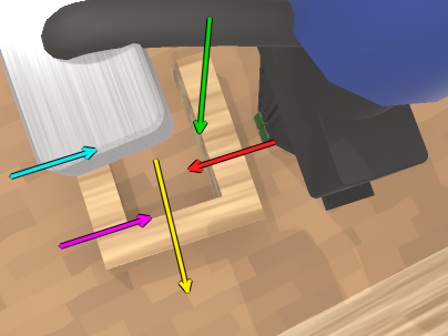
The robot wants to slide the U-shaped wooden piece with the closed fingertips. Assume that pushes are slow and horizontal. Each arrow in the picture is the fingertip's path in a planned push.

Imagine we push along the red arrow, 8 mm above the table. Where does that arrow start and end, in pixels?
From (273, 142) to (190, 168)

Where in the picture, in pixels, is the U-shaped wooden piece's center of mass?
(161, 175)

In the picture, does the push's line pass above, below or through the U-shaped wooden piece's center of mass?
Through it

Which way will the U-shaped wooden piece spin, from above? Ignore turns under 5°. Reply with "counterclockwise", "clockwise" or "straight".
straight
